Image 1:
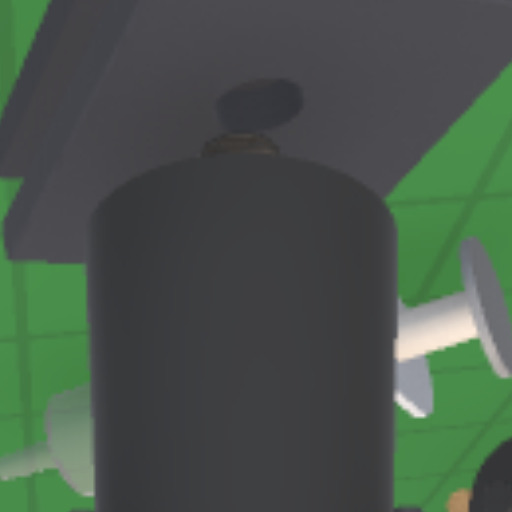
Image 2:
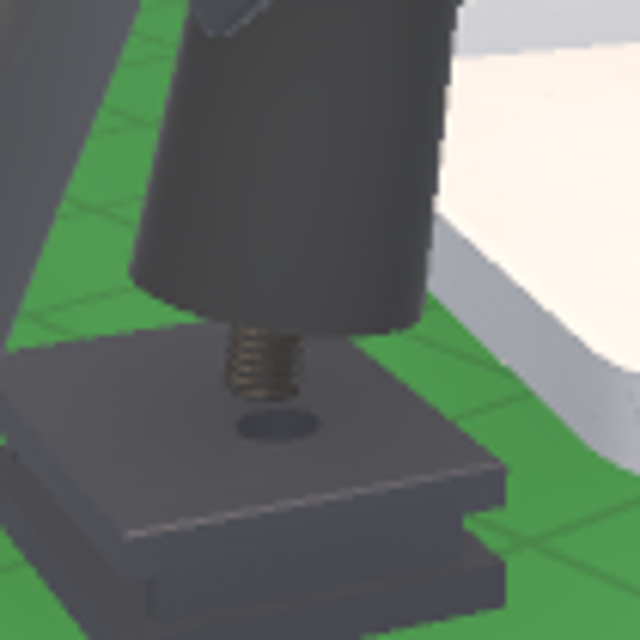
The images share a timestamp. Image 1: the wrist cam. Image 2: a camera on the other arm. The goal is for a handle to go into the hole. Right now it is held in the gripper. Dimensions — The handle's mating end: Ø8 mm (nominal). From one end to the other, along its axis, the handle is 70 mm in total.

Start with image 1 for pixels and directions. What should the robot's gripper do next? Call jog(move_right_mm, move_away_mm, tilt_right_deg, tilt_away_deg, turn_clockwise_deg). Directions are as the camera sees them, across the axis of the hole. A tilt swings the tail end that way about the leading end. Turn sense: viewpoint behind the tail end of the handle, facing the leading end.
jog(2.6, -4.3, 8, 6, 0)
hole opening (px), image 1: x=259, y=106
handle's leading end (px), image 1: x=240, y=155
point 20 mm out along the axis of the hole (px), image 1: x=296, y=303
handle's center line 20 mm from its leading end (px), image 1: x=242, y=342
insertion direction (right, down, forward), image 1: [-0.16, -0.96, 0.23]
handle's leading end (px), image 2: x=260, y=388
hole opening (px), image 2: x=278, y=424
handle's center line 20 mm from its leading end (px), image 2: x=293, y=193
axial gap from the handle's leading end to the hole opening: 2.0 mm
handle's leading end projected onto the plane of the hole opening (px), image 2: x=260, y=407
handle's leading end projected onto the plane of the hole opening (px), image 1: x=236, y=136
